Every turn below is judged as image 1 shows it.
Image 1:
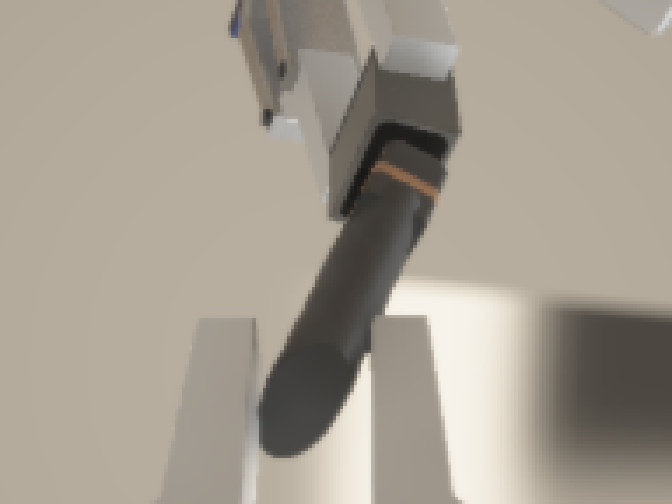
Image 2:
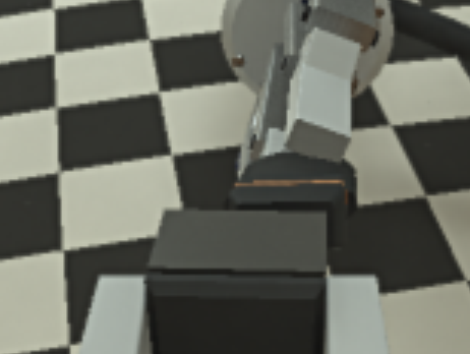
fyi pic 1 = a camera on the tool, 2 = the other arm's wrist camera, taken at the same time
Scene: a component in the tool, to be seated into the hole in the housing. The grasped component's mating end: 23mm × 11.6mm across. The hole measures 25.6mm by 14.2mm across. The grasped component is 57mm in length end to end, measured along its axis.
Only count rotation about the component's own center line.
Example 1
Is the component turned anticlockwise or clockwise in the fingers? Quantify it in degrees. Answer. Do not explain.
clockwise, 24°
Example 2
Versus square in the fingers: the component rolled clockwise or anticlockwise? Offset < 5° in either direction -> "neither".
clockwise
